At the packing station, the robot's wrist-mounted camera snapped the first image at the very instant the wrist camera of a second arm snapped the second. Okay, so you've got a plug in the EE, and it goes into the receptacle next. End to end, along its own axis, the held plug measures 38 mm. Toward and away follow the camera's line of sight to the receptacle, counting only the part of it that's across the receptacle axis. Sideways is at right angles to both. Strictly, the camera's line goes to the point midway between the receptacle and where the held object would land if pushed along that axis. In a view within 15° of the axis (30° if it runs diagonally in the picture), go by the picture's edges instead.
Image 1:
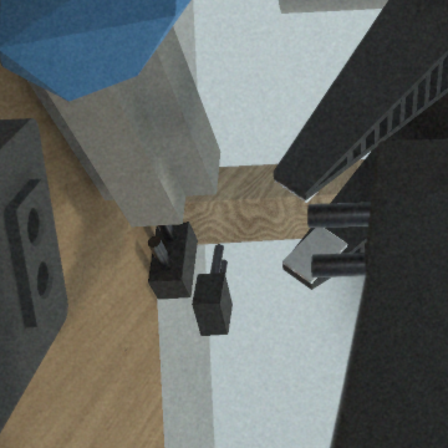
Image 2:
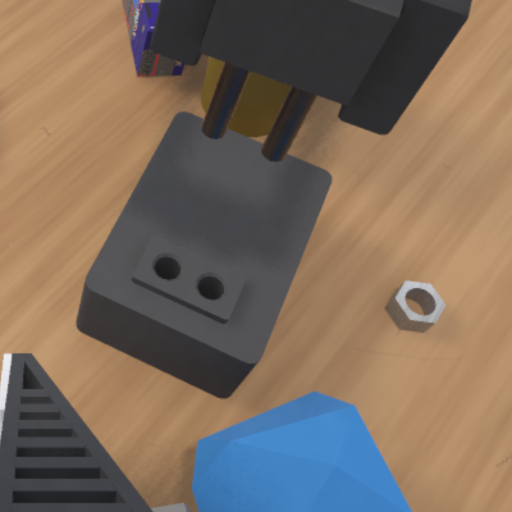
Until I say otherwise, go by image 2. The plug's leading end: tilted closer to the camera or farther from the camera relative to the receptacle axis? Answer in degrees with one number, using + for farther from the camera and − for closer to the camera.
-3
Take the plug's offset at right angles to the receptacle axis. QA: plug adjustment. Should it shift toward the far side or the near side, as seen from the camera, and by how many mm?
Far side, 1.3 mm
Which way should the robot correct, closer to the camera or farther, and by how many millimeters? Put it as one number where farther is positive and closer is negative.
+1.3 mm
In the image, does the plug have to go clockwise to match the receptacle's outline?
Yes.
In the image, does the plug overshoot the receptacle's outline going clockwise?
No.
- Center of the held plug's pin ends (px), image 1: x=310, y=241
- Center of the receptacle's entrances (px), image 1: x=40, y=251
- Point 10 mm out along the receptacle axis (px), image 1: x=91, y=248
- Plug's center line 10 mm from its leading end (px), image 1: x=359, y=239
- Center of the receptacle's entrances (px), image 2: x=189, y=276
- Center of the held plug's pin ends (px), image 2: x=243, y=140
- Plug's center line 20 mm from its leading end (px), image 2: x=279, y=58
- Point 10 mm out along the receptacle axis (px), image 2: x=199, y=256
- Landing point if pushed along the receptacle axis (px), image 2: x=181, y=277
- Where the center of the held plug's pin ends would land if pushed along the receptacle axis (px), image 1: x=44, y=256
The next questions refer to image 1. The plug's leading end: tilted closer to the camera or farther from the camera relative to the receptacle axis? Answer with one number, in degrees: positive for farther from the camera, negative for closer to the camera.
2
